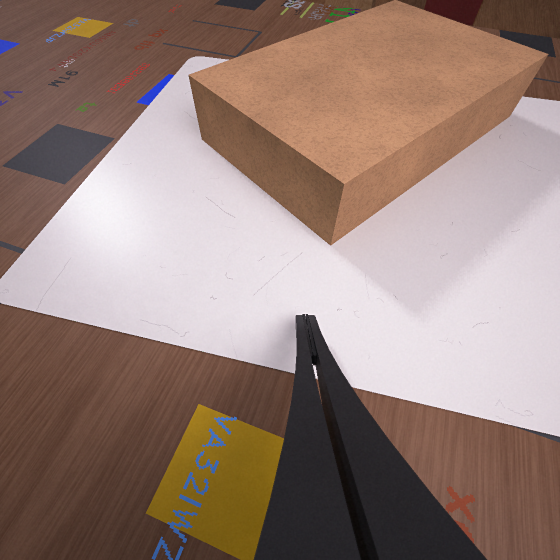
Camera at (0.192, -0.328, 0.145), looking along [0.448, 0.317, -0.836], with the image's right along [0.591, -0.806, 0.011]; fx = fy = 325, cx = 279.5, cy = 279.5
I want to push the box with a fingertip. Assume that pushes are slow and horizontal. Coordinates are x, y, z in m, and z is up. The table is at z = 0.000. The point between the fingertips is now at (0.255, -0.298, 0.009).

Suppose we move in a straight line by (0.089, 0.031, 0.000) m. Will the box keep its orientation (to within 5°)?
Yes

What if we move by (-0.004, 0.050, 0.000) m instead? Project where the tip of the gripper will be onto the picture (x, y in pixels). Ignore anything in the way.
(218, 271)

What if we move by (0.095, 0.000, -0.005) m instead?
(390, 210)

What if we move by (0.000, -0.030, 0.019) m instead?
(371, 337)

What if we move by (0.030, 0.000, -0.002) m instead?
(337, 277)

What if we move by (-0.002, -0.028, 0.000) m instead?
(354, 356)

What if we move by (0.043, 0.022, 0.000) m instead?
(315, 239)
